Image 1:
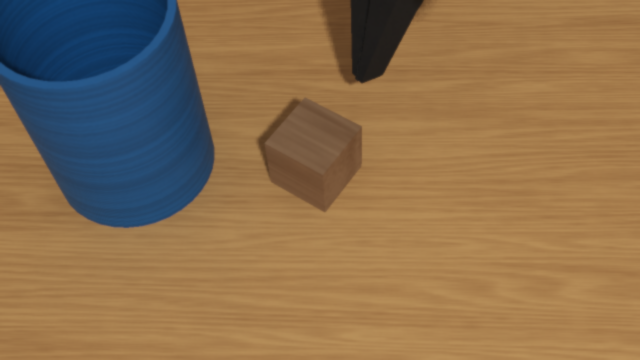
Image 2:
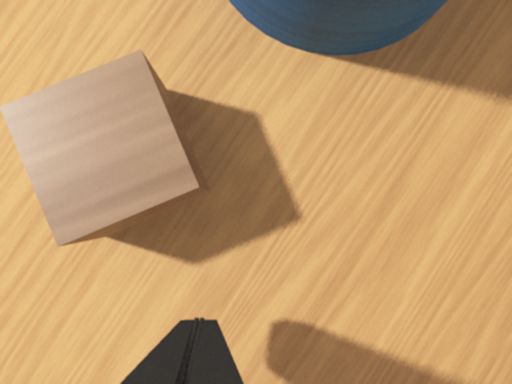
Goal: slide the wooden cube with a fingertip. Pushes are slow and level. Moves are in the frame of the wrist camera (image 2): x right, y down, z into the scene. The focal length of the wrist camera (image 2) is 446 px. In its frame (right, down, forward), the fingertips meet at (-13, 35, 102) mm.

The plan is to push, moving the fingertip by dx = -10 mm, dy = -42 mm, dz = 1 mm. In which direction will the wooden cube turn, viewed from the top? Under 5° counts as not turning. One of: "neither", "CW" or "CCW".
CCW
